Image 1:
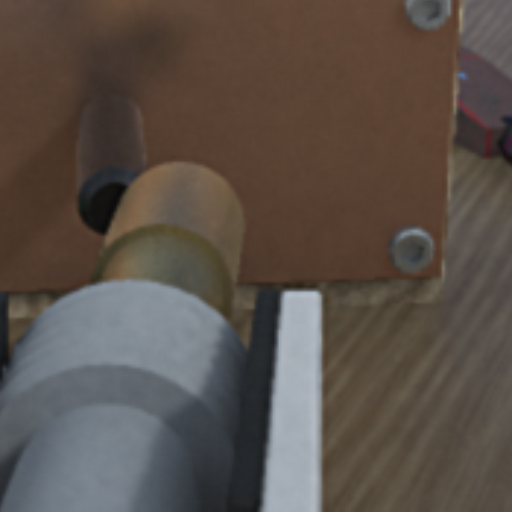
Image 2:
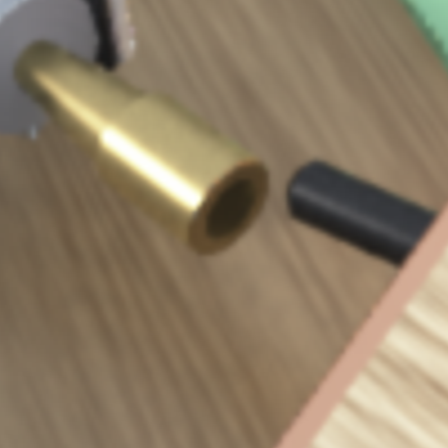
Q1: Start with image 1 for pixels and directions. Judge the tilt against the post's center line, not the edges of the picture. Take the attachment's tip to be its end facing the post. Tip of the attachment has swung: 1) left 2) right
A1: 2
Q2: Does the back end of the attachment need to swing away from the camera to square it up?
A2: Yes
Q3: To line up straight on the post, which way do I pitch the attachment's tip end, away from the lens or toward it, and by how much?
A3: Toward the lens, 3°
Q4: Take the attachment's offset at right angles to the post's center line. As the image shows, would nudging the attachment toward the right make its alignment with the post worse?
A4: Yes
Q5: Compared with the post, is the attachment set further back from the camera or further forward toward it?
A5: Further back
